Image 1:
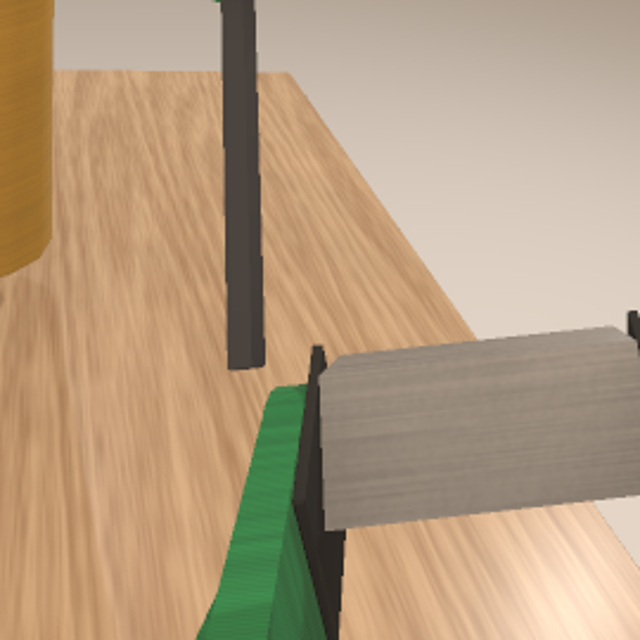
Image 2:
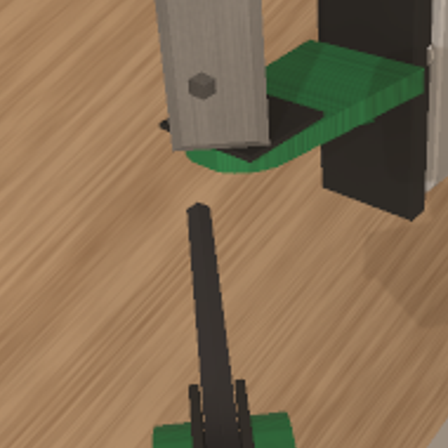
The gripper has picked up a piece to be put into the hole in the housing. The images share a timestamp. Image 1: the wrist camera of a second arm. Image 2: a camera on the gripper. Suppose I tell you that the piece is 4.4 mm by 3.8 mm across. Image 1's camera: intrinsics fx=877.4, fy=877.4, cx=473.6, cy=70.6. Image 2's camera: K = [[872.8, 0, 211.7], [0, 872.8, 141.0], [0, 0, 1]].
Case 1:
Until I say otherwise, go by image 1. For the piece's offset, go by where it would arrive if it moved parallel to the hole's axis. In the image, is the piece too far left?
Yes
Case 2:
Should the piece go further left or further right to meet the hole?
right
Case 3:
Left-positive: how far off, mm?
21.5 mm
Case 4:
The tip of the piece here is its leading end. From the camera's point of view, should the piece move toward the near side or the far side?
Toward the near side.
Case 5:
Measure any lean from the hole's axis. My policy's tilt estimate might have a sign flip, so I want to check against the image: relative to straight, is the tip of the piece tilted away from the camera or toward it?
The tip is tilted away from the camera.
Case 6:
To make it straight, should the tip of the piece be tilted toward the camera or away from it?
The tip should be tilted 4.8° toward the camera.
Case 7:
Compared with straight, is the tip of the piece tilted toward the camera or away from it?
The tip is tilted 4.8° away from the camera.
